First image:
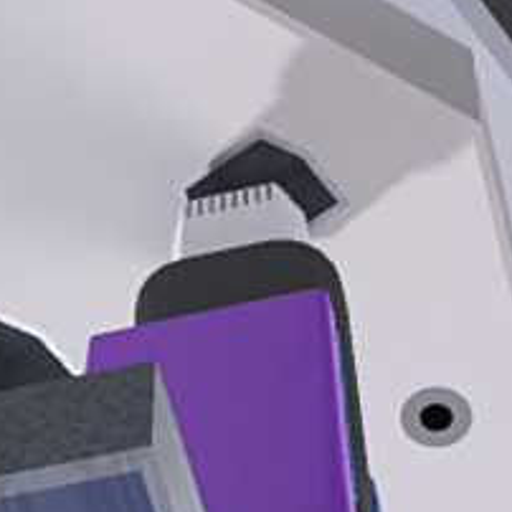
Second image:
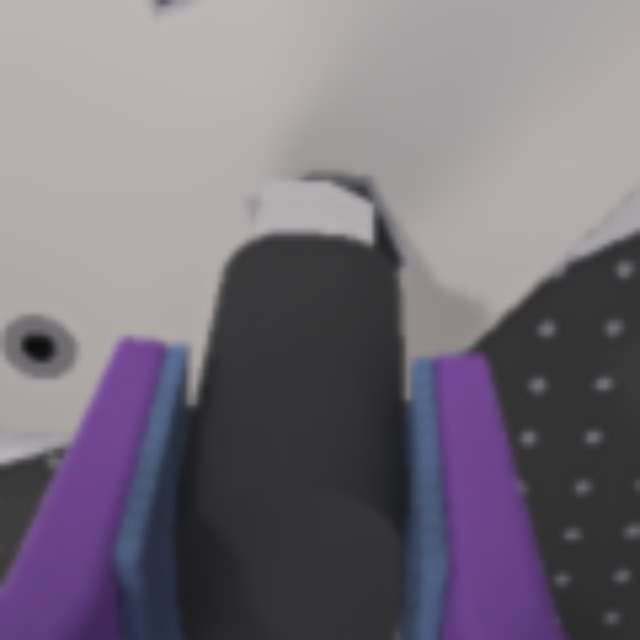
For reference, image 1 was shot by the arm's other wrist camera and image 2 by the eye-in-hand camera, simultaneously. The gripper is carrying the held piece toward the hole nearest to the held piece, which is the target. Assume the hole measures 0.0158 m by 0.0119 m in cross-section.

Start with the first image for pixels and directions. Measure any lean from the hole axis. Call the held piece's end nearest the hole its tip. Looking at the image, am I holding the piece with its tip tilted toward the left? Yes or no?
Yes

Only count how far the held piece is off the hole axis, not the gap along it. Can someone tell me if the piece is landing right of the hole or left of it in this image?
It's landing left of it.

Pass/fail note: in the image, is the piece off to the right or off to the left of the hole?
Off to the left

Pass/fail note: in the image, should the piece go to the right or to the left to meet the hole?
To the right

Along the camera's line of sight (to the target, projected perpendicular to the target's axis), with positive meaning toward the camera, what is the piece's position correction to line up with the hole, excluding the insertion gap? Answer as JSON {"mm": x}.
{"mm": 2.7}

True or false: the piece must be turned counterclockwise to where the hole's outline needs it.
True

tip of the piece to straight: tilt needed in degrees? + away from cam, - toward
+2°
